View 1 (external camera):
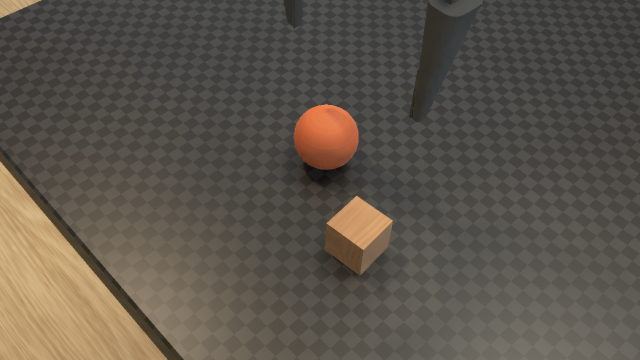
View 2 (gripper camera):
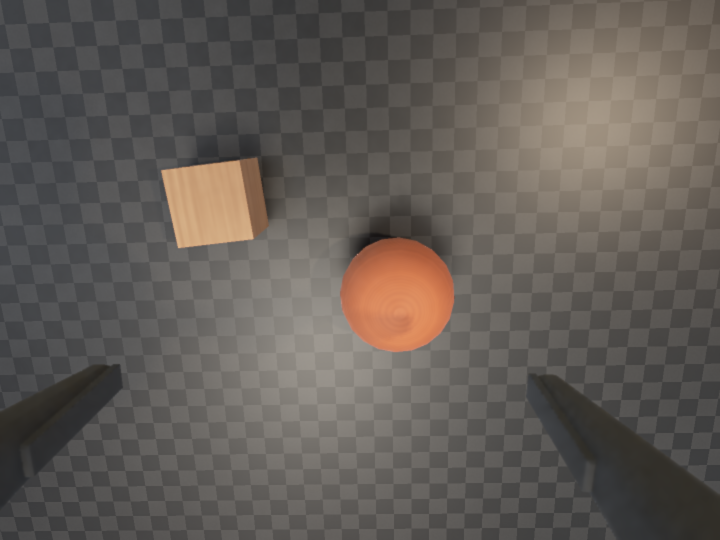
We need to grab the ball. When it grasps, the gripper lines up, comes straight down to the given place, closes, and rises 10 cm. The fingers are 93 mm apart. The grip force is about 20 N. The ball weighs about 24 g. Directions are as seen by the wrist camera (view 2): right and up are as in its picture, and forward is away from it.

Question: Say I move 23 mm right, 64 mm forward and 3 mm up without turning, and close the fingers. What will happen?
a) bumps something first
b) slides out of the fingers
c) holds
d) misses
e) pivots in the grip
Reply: b

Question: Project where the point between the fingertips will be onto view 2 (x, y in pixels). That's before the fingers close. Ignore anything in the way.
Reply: (399, 333)

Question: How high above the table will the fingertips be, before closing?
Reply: 32 mm

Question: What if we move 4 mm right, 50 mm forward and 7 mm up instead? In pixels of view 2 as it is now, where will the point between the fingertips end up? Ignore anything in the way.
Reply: (346, 326)

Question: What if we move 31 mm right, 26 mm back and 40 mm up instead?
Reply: (488, 188)
